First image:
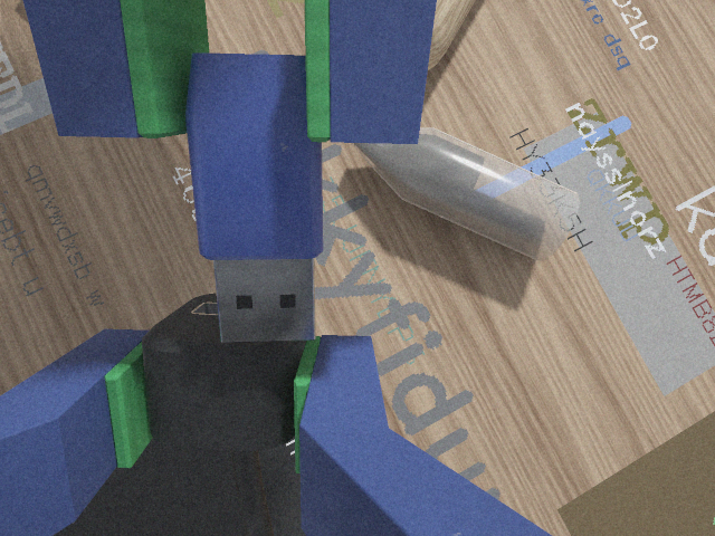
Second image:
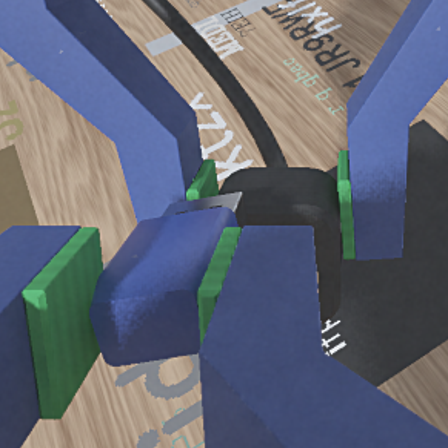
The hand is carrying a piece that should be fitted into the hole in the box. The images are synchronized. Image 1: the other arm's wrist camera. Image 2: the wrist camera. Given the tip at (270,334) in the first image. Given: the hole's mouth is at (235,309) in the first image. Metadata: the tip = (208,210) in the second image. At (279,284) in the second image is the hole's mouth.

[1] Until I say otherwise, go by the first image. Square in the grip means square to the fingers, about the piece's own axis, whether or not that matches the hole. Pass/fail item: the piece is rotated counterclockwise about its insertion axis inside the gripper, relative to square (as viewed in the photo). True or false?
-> True
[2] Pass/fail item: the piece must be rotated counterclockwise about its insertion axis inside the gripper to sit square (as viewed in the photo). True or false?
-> False
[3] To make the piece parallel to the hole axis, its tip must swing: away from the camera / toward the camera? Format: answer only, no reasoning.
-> Toward
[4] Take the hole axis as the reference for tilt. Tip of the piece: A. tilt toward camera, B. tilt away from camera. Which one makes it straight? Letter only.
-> A
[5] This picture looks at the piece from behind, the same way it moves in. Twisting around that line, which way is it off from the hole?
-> Counterclockwise.
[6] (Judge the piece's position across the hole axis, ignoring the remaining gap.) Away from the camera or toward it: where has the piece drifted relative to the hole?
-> Toward it
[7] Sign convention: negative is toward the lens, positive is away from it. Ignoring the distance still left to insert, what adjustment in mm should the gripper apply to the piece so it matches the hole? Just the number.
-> 18.6
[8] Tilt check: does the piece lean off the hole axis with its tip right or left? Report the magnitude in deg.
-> 2° right
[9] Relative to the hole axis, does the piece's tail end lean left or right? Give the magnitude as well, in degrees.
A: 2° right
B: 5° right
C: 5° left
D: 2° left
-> D
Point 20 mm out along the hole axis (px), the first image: (230,189)
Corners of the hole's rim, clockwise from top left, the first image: (192,313), (205,303), (276,306), (268,317)
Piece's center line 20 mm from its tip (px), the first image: (261,182)
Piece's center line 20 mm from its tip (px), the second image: (178,269)
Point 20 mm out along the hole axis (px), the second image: (266,364)
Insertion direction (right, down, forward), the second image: [-0.03, -0.36, 0.93]
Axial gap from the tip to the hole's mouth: 2.7 mm
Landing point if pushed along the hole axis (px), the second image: (212,202)
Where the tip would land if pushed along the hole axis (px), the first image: (270,353)
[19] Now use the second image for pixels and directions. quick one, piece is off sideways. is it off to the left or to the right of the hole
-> to the left
